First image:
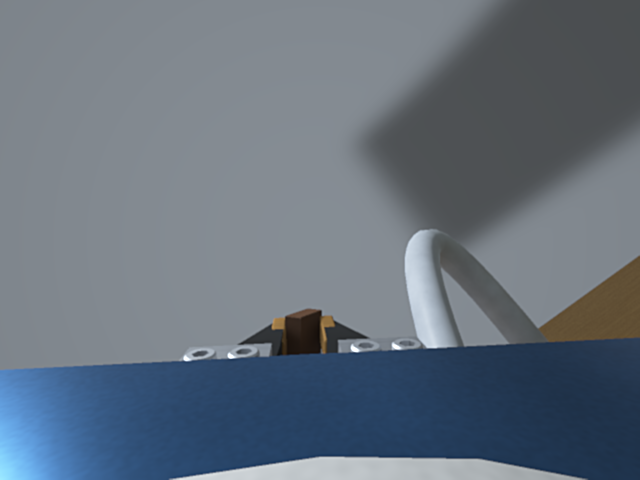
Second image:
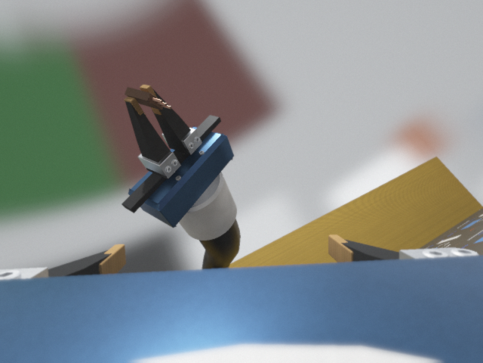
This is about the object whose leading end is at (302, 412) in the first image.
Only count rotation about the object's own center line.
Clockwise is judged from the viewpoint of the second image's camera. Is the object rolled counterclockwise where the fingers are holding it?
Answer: yes

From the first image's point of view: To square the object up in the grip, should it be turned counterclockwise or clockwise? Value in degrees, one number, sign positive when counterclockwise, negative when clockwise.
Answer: 29

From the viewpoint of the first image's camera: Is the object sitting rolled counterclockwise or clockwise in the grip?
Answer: clockwise

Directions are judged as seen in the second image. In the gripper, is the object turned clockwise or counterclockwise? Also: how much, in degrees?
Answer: 29 degrees counterclockwise
